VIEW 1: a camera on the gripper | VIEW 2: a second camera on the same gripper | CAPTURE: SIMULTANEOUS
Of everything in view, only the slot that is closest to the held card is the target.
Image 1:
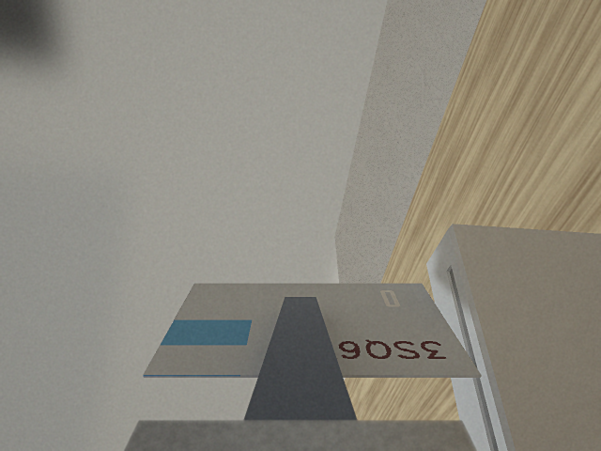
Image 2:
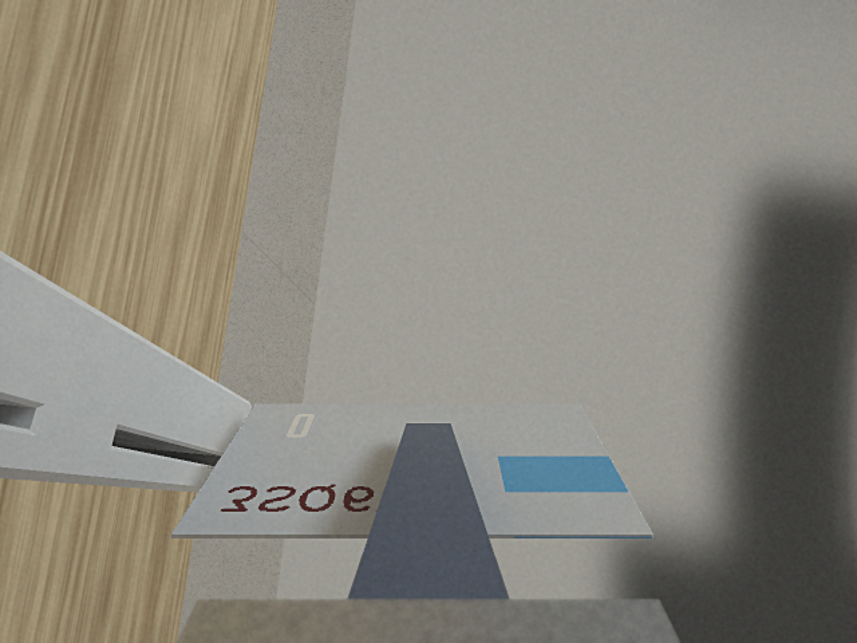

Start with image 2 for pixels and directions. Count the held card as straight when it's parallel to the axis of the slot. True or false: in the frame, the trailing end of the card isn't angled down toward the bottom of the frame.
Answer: True
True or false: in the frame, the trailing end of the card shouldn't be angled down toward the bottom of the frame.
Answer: False
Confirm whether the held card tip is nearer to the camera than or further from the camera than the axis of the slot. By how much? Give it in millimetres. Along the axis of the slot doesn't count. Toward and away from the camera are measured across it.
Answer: further, 8.4 mm
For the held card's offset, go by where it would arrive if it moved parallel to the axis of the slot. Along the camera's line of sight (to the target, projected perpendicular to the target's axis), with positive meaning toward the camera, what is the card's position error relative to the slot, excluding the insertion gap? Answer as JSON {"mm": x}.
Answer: {"mm": -8.4}
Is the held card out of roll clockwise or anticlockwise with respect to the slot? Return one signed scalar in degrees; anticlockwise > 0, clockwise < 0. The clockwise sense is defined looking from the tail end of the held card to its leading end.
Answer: 35
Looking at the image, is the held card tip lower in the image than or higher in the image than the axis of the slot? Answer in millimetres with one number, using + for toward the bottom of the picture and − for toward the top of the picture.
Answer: 0.3
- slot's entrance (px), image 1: [468, 347]
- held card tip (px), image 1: [446, 321]
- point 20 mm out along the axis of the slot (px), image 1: [404, 345]
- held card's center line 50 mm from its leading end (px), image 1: [287, 321]
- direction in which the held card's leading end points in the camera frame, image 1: [1.00, 0.00, 0.00]
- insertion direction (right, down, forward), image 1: [1.00, 0.06, 0.07]
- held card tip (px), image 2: [220, 458]
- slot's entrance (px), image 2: [182, 452]
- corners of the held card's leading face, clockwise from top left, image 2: [253, 406], [253, 409], [173, 533], [173, 529]
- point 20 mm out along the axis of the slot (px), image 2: [277, 462]
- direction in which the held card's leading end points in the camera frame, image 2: [-1.00, 0.00, 0.00]
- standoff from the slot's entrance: 5.3 mm
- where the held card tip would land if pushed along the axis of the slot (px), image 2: [197, 455]
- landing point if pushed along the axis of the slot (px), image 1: [462, 322]
